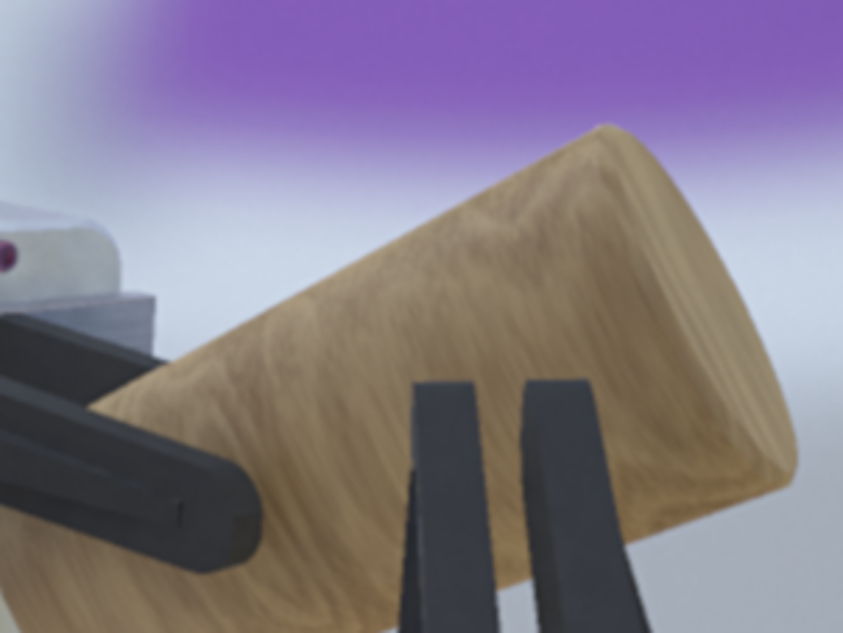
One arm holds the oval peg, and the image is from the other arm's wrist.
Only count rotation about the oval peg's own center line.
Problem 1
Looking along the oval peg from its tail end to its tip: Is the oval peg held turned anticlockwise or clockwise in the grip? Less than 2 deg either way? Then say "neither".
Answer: Clockwise
